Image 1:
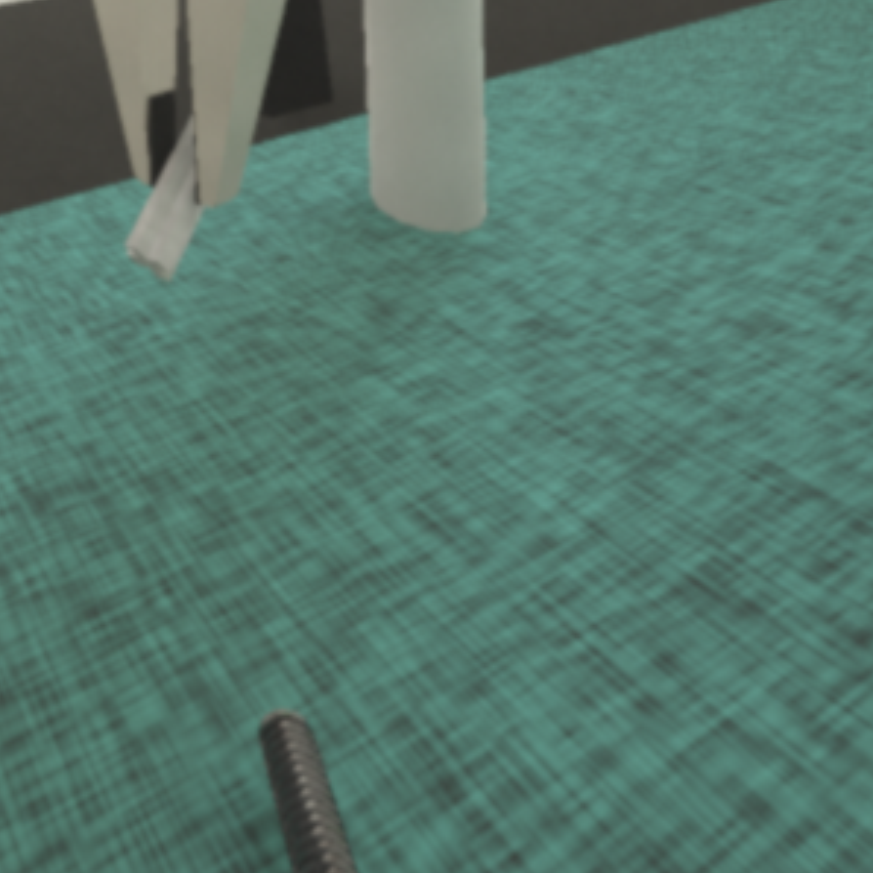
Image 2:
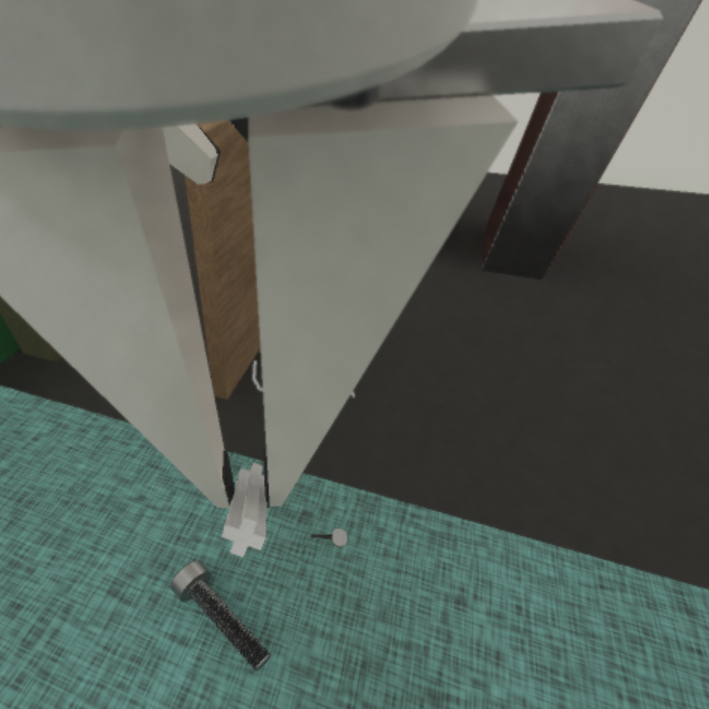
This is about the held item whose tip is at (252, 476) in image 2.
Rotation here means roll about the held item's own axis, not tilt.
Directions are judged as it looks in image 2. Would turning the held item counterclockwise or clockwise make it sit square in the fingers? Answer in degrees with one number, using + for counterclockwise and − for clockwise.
+22
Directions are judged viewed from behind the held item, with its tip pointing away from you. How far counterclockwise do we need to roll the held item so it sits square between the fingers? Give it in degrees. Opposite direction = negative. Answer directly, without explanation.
+22
